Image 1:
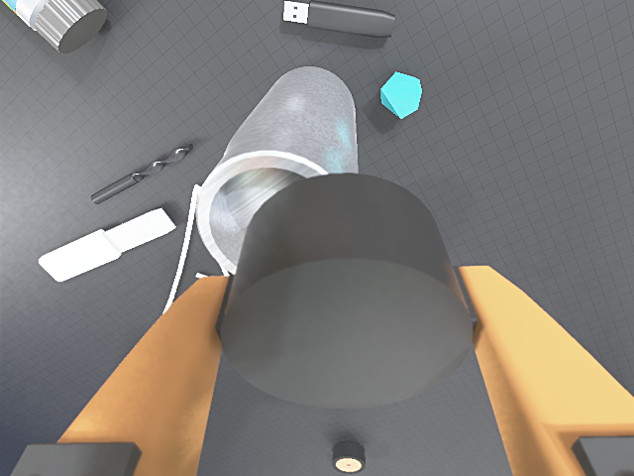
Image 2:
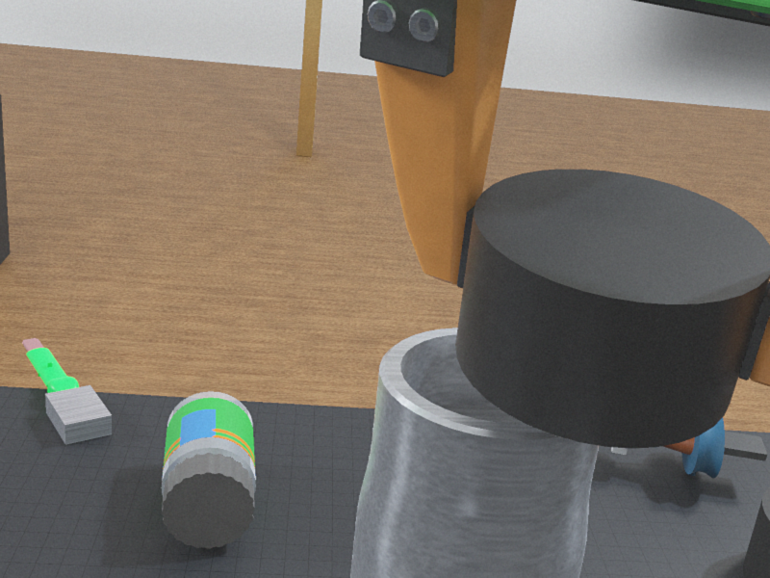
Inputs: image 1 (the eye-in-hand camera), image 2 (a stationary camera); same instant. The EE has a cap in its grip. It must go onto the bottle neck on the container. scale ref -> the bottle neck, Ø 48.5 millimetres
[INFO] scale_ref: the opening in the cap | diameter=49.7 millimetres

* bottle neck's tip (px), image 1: (274, 229)
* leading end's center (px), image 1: (340, 257)
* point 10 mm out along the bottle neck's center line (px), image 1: (268, 248)
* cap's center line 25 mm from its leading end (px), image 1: (344, 332)
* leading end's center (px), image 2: (590, 361)
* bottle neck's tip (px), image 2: (493, 375)
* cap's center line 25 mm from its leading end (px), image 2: (615, 249)
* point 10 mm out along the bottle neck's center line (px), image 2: (500, 332)
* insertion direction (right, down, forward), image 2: [-0.10, 0.92, 0.38]
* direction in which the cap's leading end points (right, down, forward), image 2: [-0.08, 0.86, 0.50]
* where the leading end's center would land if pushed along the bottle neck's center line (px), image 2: (581, 409)
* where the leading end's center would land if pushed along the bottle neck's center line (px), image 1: (341, 236)
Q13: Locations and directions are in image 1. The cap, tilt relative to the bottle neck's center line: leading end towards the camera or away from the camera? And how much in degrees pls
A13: towards, 6°
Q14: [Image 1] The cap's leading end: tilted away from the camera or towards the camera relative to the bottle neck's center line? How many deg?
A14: towards, 6°
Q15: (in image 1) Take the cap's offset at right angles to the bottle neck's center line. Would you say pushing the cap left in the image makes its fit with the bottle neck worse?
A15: No
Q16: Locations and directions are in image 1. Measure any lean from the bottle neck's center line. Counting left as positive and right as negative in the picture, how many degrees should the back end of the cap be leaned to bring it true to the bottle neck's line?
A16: 4°
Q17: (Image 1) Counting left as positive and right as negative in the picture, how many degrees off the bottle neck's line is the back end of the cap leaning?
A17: -4°
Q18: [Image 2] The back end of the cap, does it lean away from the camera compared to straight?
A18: No
